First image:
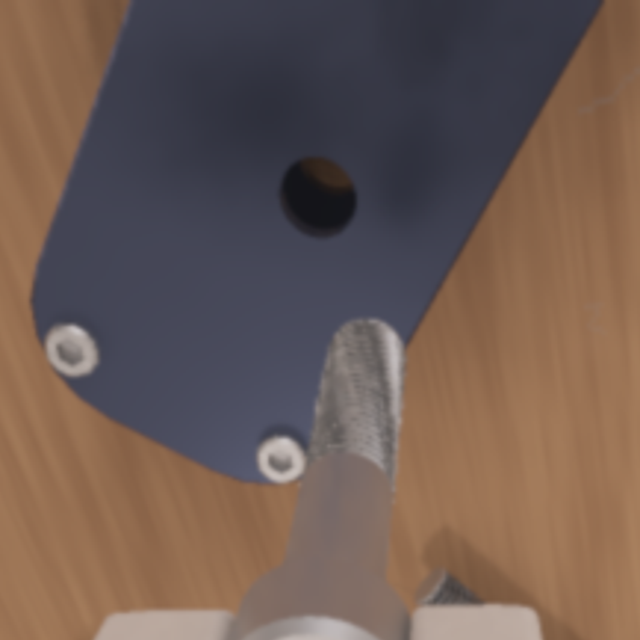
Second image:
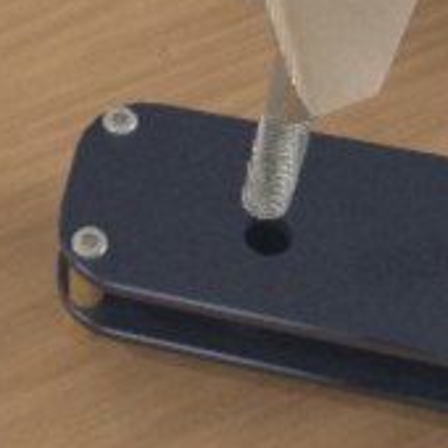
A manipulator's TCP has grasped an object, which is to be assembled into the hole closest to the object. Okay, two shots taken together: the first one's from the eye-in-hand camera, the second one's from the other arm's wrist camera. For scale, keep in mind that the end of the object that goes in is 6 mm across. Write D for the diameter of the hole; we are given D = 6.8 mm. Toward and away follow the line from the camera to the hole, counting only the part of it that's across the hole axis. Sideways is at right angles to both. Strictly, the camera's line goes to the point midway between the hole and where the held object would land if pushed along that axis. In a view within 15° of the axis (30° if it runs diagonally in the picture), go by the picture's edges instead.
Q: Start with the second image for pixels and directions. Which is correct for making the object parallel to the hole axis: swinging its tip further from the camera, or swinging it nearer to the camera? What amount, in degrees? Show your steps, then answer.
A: If it were straight, the object would be seen about 33° from end-on
It's seen about 32° from end-on
Its rear end leans 33 - 32 = 1° nearer to the camera, so its tip points further from the camera
=> nearer, 1 degree

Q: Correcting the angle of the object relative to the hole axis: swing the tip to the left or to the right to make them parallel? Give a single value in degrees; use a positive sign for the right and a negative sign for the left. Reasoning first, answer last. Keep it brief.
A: Tip at (265, 200)
20 mm back along its center line: (288, 111)
If it were straight, that would be at (289, 108)
The difference has a component of 0.2 px to the left
At about 8.99 px/mm, that's 0.2 / 8.99 = 0.0 mm
Its rear end leans asin(0.0 / 20) = 0° that way
=> 0

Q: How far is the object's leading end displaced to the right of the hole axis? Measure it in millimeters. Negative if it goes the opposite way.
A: -1.5

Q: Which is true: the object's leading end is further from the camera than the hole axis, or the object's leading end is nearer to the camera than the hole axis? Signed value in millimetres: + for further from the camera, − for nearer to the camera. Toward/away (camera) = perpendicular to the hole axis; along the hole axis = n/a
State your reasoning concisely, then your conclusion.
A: The second image: tip at (265, 200), hole at (267, 235)
The first image: tip at (367, 355), hole at (318, 198)
Let g be the gap along the axis, d the offset away from the second image's camera, and s the offset to the right in the second image
s ≈ -1.5 mm
In the second image it looks 4.2 mm out along the axis: 0.52 g + 0.85 d + 0.01 s = 4.2
In the first image it looks 7.6 mm across the axis (right is positive): -0.99 d + 0.15 s = 7.6
Solving: g = 21.0 mm, d = -7.9 mm
=> -7.9
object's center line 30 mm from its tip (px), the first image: (335, 565)
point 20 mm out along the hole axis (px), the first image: (288, 274)
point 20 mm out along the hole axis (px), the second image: (289, 157)
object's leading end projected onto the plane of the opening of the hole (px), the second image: (244, 279)
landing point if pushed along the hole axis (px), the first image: (385, 265)
